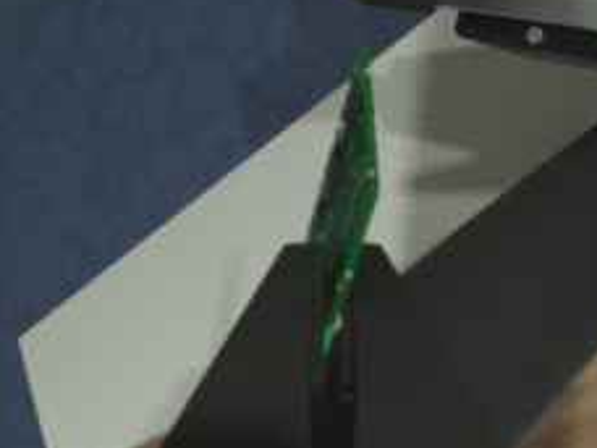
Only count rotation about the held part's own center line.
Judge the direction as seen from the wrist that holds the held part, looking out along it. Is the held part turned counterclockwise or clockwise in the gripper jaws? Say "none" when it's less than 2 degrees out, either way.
Clockwise

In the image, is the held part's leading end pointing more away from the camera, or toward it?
Away
